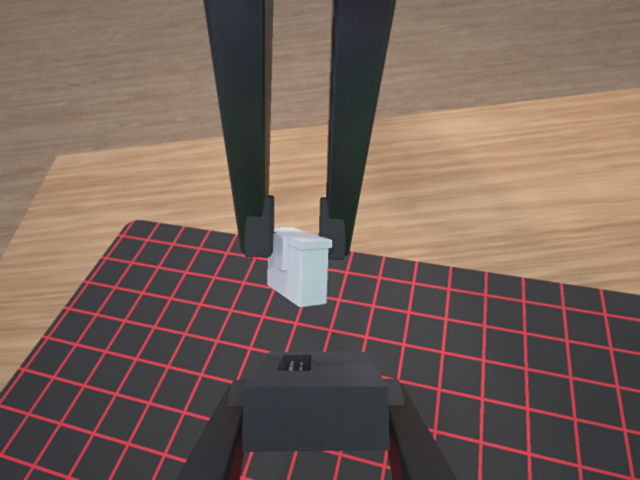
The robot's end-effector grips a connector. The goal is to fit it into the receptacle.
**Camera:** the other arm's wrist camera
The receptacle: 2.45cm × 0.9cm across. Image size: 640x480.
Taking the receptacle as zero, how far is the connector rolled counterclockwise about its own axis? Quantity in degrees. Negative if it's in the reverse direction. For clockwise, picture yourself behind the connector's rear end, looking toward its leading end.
28
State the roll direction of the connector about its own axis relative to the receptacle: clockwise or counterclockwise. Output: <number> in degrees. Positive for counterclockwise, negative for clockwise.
28
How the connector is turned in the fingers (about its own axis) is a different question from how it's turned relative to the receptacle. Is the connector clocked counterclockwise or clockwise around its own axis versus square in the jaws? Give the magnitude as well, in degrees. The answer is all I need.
Counterclockwise, 28°
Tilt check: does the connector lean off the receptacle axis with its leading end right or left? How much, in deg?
Left, 1°
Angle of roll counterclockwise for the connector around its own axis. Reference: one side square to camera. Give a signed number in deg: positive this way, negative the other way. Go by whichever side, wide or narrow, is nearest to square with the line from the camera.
25
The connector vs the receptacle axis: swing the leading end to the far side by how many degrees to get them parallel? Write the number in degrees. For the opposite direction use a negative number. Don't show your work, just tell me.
-15
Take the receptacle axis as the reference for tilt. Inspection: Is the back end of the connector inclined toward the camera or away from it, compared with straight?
The back end is inclined 15° toward the camera.
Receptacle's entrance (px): [295, 362]
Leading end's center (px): [295, 293]
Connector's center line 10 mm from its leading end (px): [295, 260]
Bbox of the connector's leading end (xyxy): [266, 282, 327, 307]
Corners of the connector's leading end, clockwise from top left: [266, 285], [291, 282], [327, 304], [299, 307]
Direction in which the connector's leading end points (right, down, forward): [-0.03, 0.99, 0.17]
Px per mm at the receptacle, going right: 3.5
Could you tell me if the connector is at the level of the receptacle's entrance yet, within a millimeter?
No
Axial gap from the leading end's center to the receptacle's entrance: 19.6 mm
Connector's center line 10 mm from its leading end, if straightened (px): [295, 259]
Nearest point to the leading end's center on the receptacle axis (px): [295, 293]
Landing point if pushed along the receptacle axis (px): [295, 362]
